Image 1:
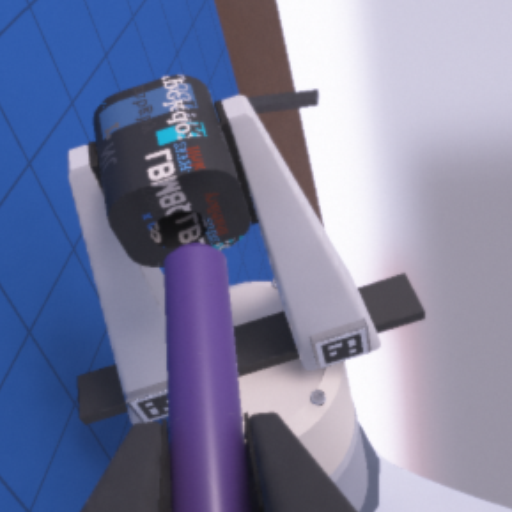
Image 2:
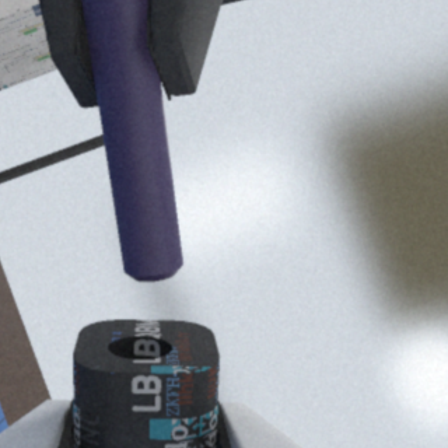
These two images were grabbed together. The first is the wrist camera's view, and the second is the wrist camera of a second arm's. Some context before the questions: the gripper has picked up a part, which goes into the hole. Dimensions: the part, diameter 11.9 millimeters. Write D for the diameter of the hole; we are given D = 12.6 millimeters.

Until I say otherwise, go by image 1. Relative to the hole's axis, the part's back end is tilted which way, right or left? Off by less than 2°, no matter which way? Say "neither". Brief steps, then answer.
Leading end at (194, 254)
30 mm back along its center line: (205, 412)
If it were straight, that would be at (231, 405)
The difference has a component of 27.7 px left
At about 6.21 px/mm, that's 27.7 / 6.21 = 4.5 mm
Its back end leans asin(4.5 / 30) = 9° that way, so its leading end points right
=> Left
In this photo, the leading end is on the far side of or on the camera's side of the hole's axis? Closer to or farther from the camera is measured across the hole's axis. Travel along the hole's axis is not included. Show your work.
Image 1: leading end at (194, 254), hole at (179, 230)
Image 2: leading end at (154, 275), hole at (140, 347)
Let g be the gap along the axis, d the offset away from image 1's camera, and s the offset to the right in image 1
s ≈ 1.7 mm
In image 1 it looks 5.2 mm out along the axis: 0.8 g + 0.6 d = 5.2
In image 2 it looks 14.1 mm out along the axis: 0.93 g - 0.36 d - 0.05 s = 14.1
Solving: g = 12.3 mm, d = -7.7 mm
=> Camera's side
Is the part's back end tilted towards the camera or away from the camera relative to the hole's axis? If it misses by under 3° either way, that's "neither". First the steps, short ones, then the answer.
If it were straight, the part would be seen about 56° from end-on
It's seen about 58° from end-on
Its back end leans 58 - 56 = 2° away from the camera, so its leading end points towards the camera
=> neither
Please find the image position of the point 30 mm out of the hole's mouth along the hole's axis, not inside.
(210, 359)
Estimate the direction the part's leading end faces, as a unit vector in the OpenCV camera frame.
[-0.08, -0.79, 0.61]
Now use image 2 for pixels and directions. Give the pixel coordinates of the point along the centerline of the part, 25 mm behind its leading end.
(136, 147)
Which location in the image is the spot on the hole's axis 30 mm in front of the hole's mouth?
(142, 191)
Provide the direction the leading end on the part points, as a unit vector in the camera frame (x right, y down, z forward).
[0.13, 0.94, 0.32]
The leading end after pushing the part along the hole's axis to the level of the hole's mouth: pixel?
(153, 334)
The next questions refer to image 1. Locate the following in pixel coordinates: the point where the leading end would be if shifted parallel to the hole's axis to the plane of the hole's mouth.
(182, 205)
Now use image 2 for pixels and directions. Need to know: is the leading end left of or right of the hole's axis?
Right
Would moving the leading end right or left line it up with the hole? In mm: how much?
2.6 mm left
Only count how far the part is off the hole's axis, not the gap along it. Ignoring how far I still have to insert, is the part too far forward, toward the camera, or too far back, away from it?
It's too far back.
